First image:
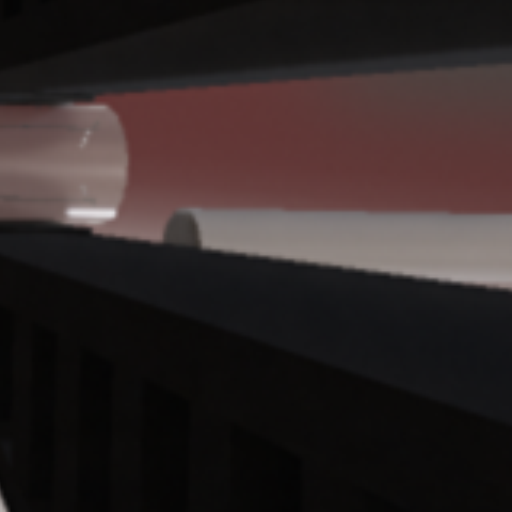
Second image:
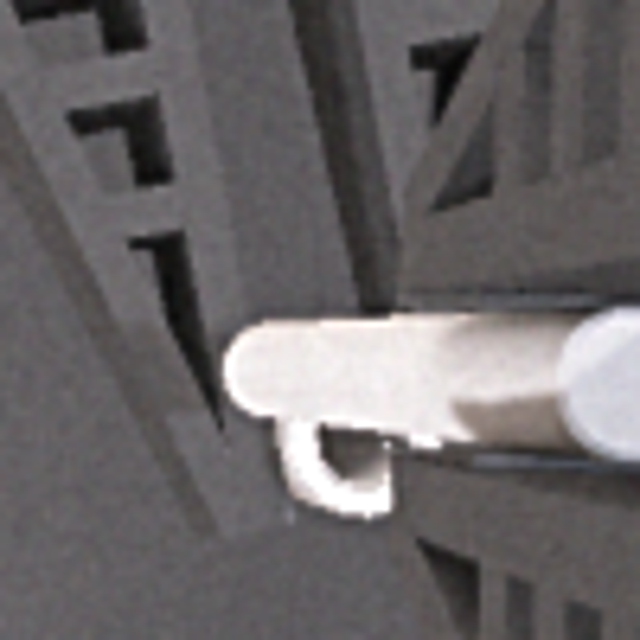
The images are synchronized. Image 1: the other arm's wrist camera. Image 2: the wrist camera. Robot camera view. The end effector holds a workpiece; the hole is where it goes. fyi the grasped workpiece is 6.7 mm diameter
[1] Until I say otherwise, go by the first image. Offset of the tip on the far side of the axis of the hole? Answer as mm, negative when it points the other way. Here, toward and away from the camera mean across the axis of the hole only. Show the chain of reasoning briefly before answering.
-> The first image: tip at [178, 244], hole at [100, 164]
The second image: tip at [269, 370], hole at [365, 437]
Let g be the gap along the axis, d the offset away from the first image's camera, and s the offset downward in the first image
s ≈ 7.4 mm
In the first image it looks 7.3 mm out along the axis: 0.9 g - 0.43 d + 0.01 s = 7.3
In the second image it looks -3.9 mm across the axis (down is positive): 0.95 d + 0.3 s = -3.9
Solving: g = 5.0 mm, d = -6.4 mm
Final answer: -6.4

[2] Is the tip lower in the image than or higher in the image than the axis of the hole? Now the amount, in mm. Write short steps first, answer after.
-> Tip at [178, 244], hole at [100, 164]
Gap along the axis ≈ 4.9 mm
Pushed straight in, it lands at [130, 243]
Its miss has a component of 78.6 px down in the image
Scale that way ≈ 10.57 px/mm
Offset = 78.6 / 10.57 = 7.4 mm
Final answer: Lower, 7.4 mm

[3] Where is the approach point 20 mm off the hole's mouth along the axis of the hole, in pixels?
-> [282, 169]

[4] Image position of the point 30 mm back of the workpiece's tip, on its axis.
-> [454, 247]

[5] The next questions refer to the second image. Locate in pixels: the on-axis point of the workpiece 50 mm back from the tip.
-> [461, 377]

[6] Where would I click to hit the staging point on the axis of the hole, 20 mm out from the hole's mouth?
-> [437, 447]

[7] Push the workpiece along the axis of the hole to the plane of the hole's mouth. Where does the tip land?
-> [255, 369]

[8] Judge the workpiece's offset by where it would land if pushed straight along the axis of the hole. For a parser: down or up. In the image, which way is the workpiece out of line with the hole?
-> up

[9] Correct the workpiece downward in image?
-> Yes

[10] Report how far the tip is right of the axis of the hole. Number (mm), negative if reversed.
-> -8.4

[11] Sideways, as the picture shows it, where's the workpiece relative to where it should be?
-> Too far left
